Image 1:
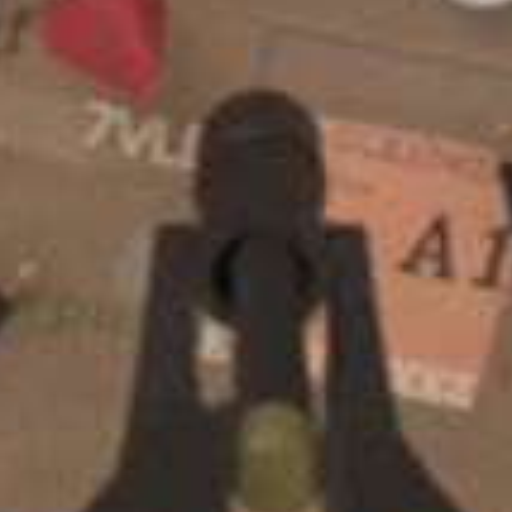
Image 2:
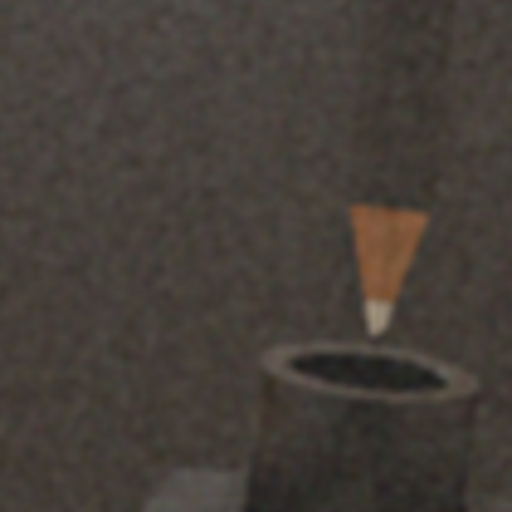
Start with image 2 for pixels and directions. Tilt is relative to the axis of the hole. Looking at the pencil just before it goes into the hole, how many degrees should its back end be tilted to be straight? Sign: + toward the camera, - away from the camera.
+8°

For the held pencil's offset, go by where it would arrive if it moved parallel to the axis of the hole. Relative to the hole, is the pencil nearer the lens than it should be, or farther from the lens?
Farther

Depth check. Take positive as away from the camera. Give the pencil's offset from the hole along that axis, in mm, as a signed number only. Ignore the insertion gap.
+7.8

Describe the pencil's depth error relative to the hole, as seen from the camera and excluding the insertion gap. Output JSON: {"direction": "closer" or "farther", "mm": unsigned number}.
{"direction": "farther", "mm": 7.8}
